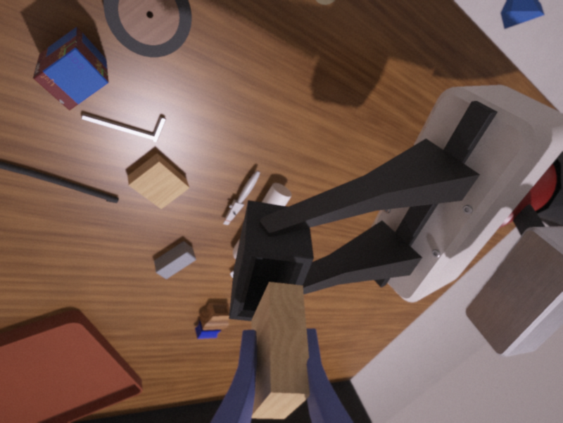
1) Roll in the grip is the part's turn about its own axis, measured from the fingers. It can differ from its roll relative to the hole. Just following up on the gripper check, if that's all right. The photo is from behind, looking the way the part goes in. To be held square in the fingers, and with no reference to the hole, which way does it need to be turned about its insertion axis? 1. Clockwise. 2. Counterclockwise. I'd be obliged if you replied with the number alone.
2
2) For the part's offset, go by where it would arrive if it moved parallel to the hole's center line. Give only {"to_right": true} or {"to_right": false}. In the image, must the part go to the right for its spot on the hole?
{"to_right": false}
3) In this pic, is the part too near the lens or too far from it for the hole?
Too far
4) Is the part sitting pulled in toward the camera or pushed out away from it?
Pushed out away from the camera, 2 mm.
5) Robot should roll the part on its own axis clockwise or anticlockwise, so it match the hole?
anticlockwise
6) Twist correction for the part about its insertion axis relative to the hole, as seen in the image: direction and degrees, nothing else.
counterclockwise 2°
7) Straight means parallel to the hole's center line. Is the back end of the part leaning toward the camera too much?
No
